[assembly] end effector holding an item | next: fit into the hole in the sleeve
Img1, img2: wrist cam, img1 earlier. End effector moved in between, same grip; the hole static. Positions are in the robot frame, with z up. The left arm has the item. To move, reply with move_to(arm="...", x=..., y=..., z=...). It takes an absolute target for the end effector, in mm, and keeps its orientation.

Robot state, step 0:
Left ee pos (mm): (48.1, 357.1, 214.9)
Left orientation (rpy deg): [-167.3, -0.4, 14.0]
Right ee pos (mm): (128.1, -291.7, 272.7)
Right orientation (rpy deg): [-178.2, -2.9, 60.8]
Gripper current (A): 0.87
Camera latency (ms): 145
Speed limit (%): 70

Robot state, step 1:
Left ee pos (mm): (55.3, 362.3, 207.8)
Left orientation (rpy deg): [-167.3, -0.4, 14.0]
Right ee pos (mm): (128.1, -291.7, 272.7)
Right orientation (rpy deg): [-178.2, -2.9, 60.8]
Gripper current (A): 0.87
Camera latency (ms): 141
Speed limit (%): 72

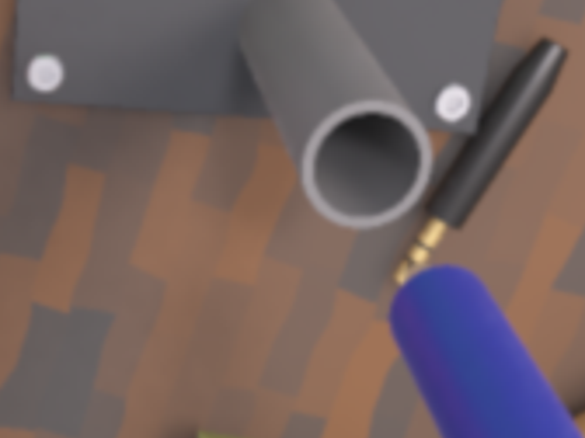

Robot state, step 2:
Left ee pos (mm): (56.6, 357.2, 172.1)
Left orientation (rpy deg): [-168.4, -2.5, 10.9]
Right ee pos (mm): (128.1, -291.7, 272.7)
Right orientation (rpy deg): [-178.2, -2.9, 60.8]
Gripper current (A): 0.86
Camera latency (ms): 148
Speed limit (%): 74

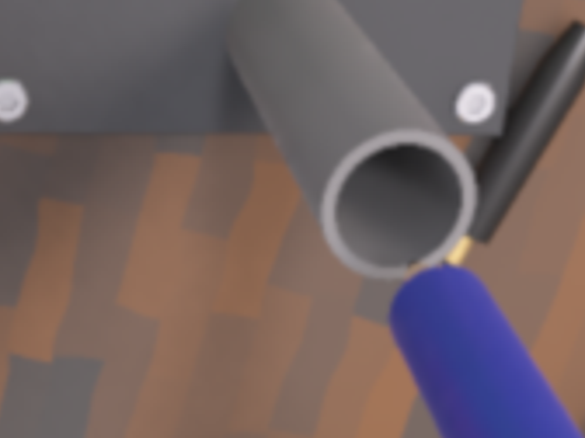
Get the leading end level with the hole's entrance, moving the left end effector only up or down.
move_to(arm="left", x=56.6, y=357.2, z=163.9)

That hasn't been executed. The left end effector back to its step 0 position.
move_to(arm="left", x=48.1, y=357.1, z=214.9)

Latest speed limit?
74%
